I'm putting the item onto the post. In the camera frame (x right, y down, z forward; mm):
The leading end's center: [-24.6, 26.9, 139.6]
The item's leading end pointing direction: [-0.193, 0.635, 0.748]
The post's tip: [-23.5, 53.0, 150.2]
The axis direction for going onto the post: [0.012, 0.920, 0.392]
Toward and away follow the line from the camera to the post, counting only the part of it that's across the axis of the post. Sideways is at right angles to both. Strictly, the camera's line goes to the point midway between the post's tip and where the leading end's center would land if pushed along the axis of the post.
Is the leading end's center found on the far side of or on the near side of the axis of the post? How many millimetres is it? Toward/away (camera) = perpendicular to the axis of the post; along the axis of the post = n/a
Far side, 0.6 mm
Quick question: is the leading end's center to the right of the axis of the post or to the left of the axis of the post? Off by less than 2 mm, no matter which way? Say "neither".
neither
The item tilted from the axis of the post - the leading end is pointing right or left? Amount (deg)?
Left, 6°
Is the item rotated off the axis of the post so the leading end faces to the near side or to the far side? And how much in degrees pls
Far side, 28°
